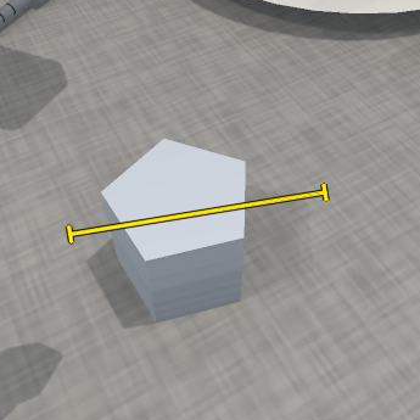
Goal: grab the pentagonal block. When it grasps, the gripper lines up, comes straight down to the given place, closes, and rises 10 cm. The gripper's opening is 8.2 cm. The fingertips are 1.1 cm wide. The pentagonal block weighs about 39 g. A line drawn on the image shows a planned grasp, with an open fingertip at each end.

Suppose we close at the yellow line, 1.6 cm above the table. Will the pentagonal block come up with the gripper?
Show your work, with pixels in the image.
Open fingertips: (70, 234) and (325, 192)
Way in: clear.
The fingers overlap it by 2.0 cm from their tips.
Width at the pads: 4.2 cm
Once gripped, the pads press on it head-on.
Weight: about 39 g
Center of mass: (183, 230), 0.7 cm horizontally from the middle of where it's gripped
The pads can hold that.
Answer: Yes.
